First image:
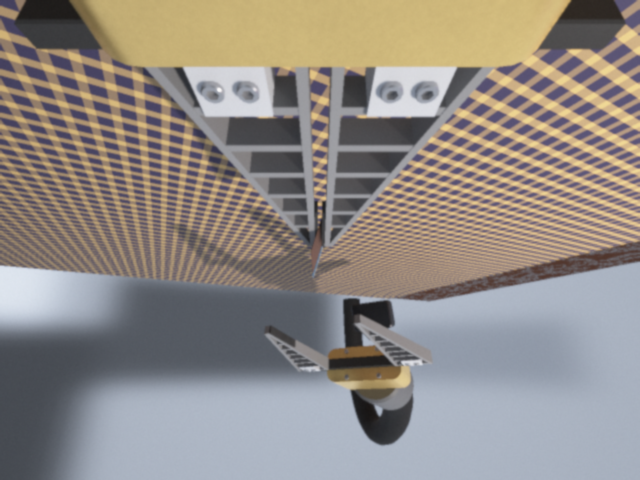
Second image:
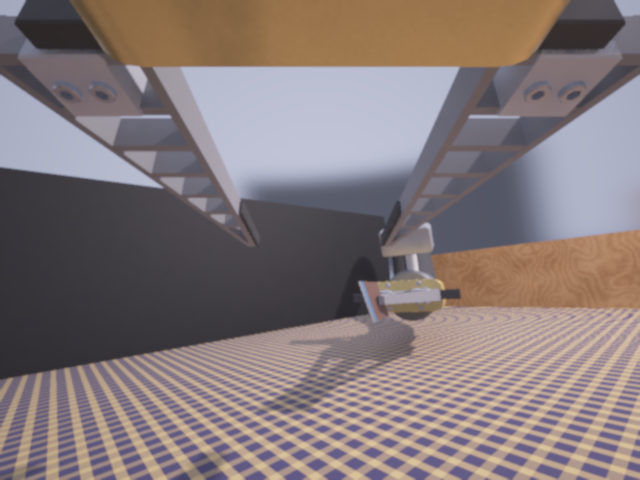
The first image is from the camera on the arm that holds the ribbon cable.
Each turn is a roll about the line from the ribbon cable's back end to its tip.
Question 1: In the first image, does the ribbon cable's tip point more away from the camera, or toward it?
Away

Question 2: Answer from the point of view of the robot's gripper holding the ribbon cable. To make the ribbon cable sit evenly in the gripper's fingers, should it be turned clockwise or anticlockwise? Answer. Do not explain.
Anticlockwise

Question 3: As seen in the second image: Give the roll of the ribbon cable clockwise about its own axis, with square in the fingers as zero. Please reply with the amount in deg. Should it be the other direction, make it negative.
-16
